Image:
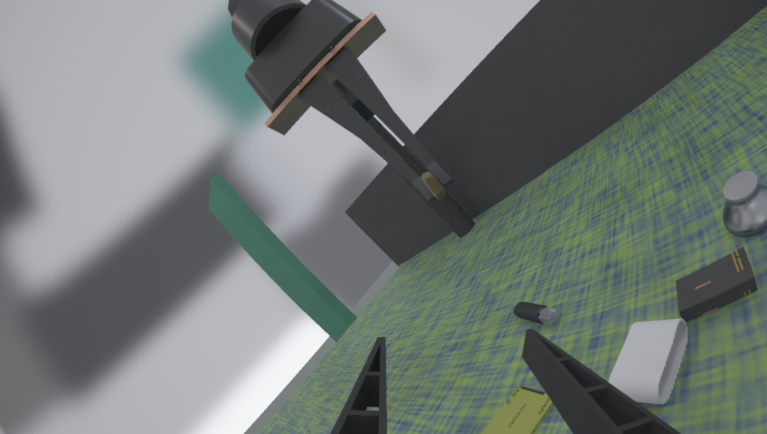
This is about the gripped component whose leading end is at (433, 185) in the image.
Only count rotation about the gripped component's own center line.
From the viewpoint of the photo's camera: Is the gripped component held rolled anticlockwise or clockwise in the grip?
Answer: clockwise
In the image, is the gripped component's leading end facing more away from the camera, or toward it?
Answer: toward
